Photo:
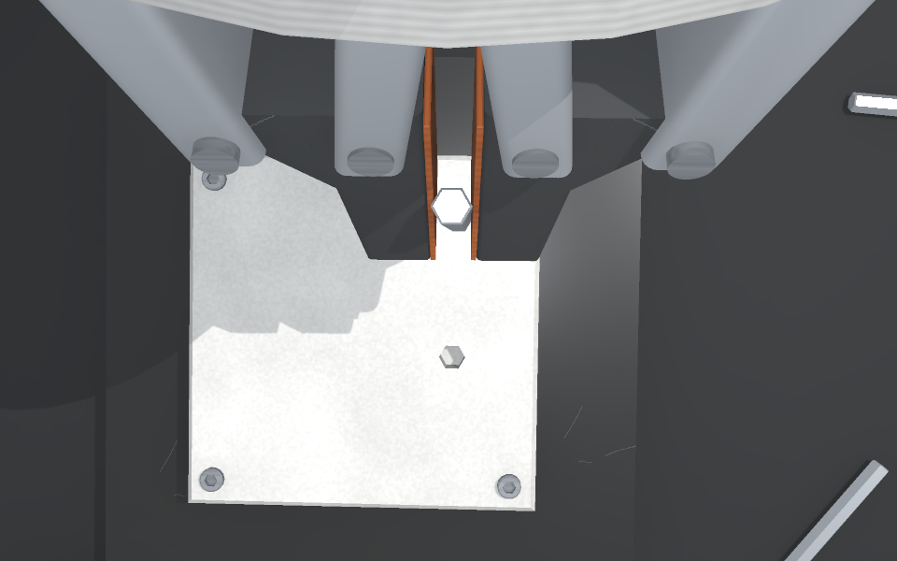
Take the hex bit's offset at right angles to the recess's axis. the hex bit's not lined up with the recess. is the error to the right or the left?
to the right
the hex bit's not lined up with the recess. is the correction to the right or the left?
to the left
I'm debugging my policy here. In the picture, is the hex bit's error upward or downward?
Upward
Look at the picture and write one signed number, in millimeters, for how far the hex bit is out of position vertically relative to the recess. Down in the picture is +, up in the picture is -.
-27.6 mm
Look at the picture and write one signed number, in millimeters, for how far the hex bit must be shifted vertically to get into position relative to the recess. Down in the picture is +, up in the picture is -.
+27.6 mm
